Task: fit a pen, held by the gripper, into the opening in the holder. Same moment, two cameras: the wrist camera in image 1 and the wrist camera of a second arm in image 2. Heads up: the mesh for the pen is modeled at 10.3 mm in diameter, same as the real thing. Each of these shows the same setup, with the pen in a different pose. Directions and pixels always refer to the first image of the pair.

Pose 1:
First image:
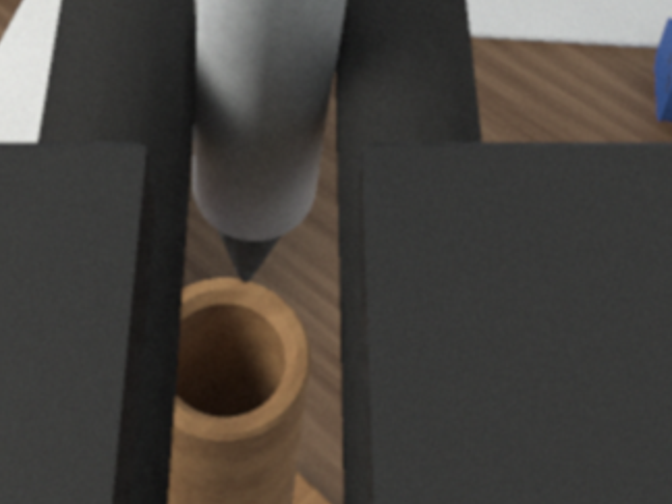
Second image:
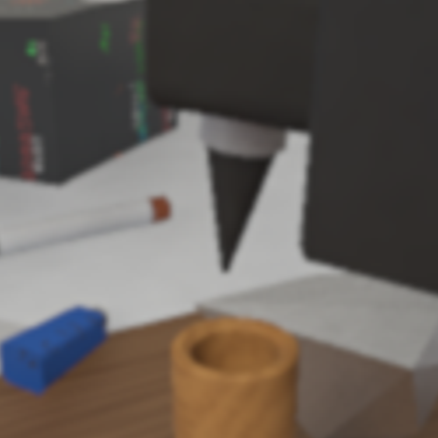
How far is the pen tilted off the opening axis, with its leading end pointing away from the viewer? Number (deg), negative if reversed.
7
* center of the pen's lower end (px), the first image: (245, 278)
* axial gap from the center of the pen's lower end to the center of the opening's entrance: 9 mm

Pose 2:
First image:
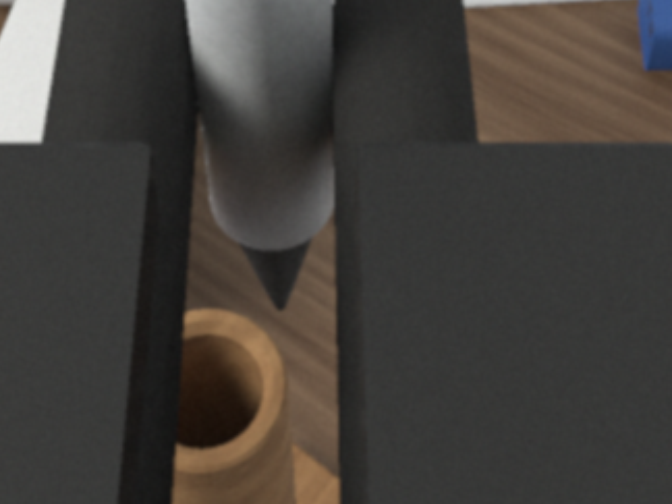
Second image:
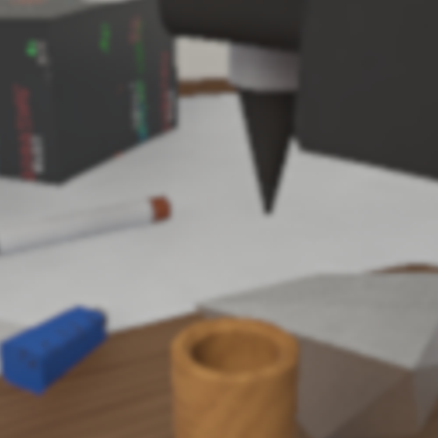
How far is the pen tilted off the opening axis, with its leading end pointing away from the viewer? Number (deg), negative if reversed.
0
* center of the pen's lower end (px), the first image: (280, 305)
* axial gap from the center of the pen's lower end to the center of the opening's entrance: 15 mm

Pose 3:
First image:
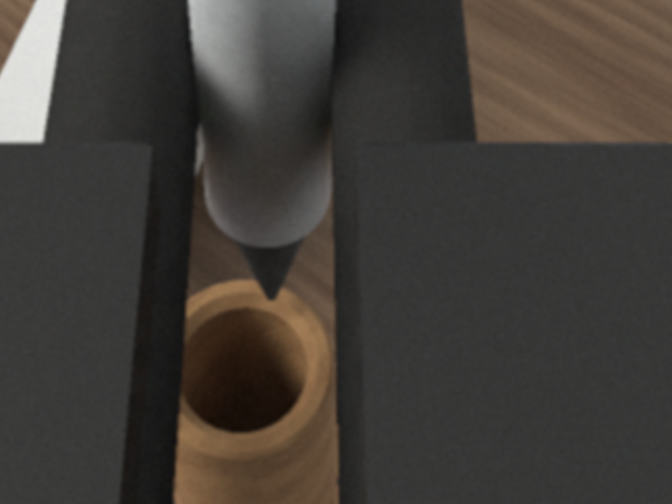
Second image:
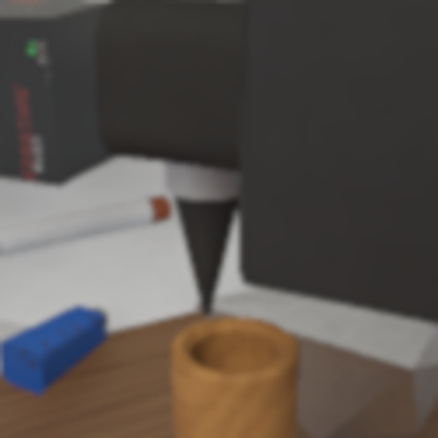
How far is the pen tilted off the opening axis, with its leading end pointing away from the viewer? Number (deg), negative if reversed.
0
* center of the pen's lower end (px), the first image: (271, 295)
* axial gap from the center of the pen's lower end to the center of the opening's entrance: 2 mm

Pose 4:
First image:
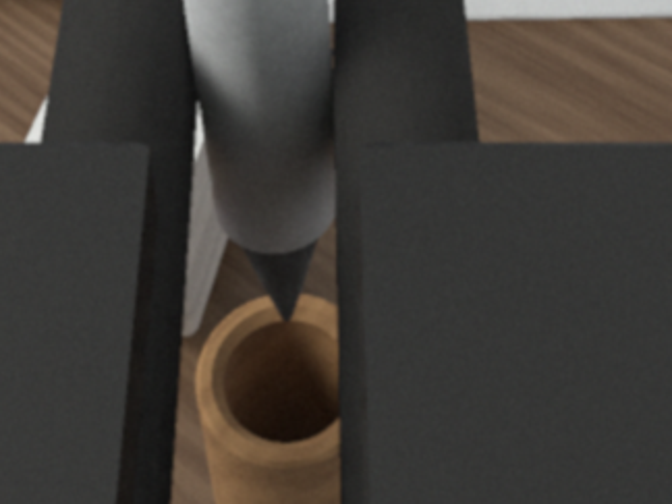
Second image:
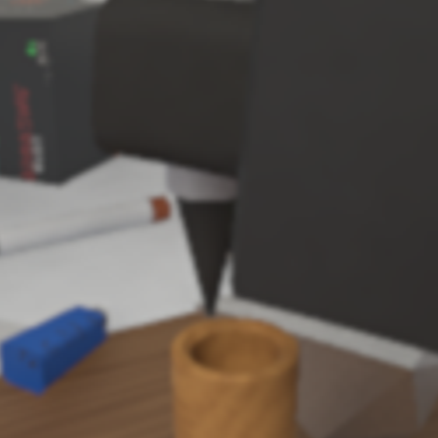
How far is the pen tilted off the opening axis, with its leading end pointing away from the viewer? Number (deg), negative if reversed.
0
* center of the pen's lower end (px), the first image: (286, 316)
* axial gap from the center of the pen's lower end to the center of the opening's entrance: 3 mm

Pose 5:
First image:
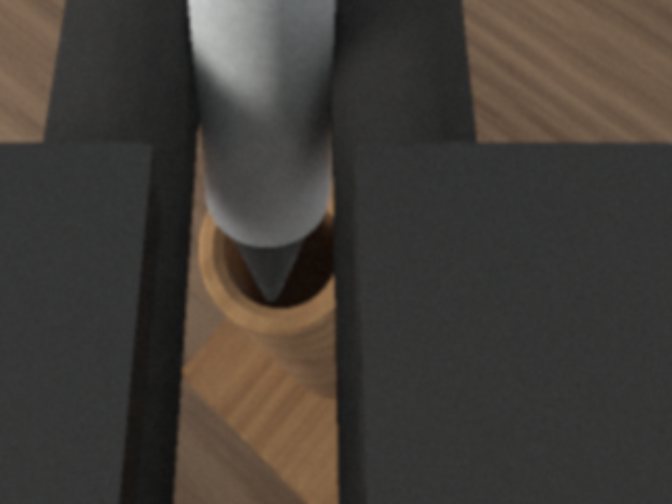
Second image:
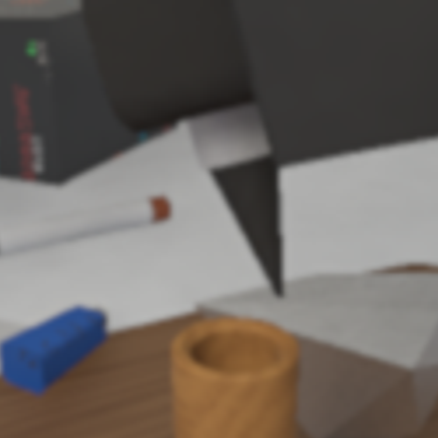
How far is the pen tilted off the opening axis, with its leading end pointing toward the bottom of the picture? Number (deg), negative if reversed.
20
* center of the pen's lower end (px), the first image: (271, 295)
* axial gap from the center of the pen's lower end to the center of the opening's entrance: 8 mm

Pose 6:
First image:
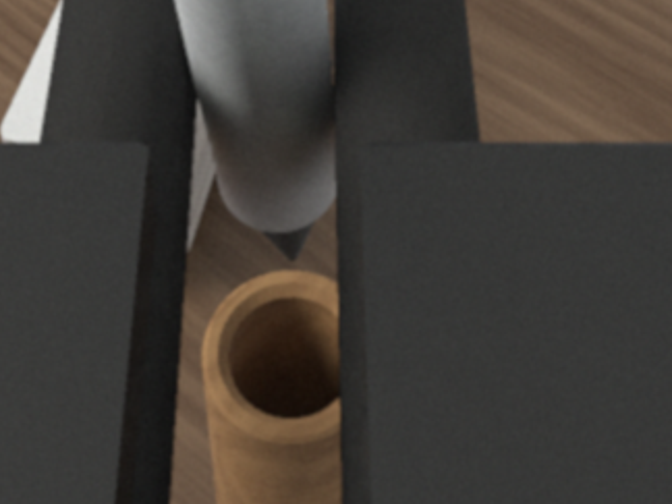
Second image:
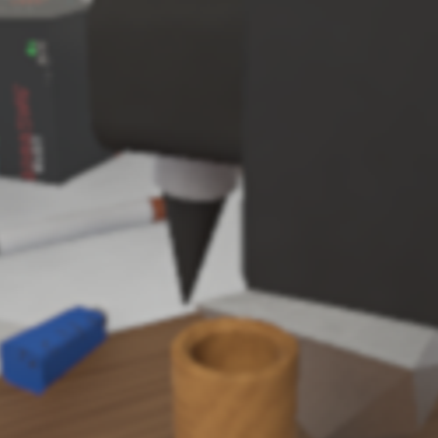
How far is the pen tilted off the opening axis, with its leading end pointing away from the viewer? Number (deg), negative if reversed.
7
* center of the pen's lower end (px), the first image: (292, 255)
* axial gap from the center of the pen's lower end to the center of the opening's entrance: 4 mm
